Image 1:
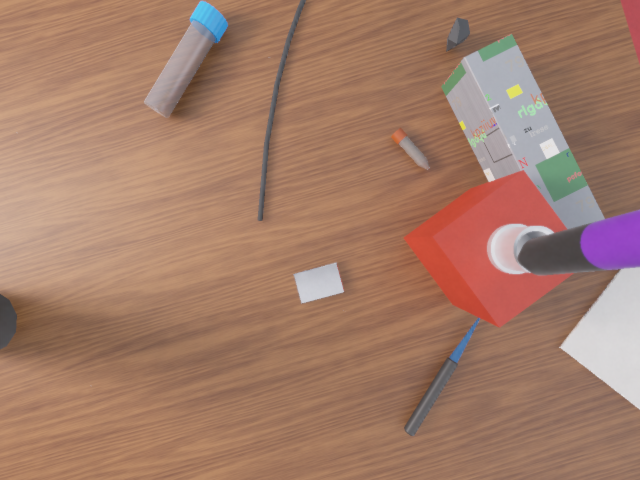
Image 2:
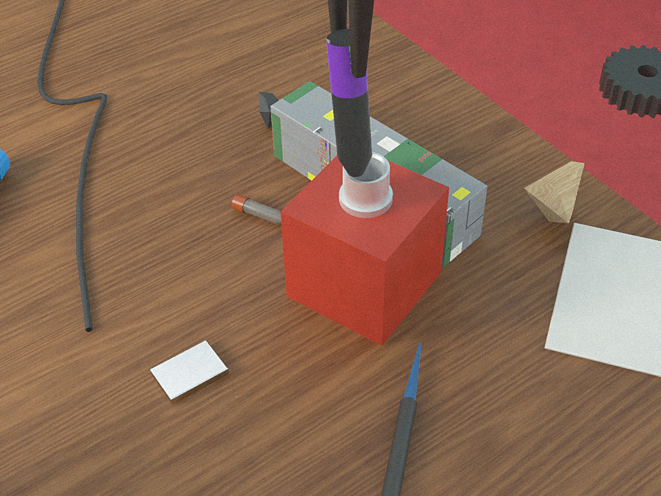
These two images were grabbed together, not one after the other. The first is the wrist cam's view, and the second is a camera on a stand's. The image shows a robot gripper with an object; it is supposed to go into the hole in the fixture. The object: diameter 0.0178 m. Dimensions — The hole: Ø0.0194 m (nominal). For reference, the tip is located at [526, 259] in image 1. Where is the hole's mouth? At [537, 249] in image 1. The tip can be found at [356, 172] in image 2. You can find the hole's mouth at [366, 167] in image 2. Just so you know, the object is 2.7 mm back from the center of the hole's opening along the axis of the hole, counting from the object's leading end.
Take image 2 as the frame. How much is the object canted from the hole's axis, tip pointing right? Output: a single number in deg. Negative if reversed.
4
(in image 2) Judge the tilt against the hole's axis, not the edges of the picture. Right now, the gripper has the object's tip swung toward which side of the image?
Right
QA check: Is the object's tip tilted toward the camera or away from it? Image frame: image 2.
The tip is tilted 8° toward the camera.
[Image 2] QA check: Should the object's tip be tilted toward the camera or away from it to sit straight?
The tip should be tilted 8° away from the camera.
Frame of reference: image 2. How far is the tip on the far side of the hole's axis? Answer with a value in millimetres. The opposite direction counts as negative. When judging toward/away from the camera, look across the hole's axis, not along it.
-6.9
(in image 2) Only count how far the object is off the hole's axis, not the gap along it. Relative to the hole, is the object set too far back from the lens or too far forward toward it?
Too far forward toward the lens, 6.9 mm.
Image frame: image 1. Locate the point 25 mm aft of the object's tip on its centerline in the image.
[560, 252]
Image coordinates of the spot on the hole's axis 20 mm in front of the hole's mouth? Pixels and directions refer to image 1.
[566, 250]
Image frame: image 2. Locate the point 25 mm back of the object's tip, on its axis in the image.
[352, 130]
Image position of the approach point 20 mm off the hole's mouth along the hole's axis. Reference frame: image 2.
[366, 137]
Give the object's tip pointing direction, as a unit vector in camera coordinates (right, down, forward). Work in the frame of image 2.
[0.08, 0.78, 0.62]
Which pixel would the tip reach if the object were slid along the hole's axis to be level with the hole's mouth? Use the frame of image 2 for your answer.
[356, 176]
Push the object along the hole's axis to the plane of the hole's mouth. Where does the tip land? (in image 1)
[522, 258]
